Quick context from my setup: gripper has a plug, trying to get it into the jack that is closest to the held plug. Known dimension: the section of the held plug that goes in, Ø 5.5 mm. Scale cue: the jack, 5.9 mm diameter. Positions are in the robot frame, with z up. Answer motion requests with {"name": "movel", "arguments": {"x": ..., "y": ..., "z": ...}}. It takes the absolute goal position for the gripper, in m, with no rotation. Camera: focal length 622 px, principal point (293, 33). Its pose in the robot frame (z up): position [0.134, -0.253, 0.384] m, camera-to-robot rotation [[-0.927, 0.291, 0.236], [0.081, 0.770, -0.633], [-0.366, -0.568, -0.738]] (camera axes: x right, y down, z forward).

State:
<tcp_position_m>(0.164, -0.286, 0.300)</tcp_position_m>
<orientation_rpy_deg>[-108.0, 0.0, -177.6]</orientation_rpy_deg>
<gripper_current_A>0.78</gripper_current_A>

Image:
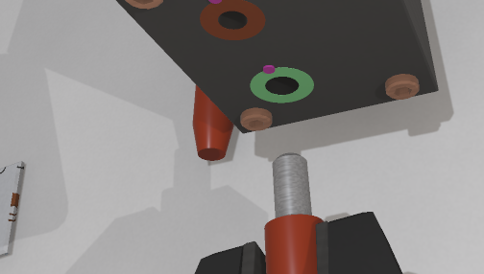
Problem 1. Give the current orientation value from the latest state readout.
[-108.0, 0.0, -177.6]

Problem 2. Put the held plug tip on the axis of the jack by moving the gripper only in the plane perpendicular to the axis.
{"name": "movel", "arguments": {"x": 0.165, "y": -0.286, "z": 0.300}}
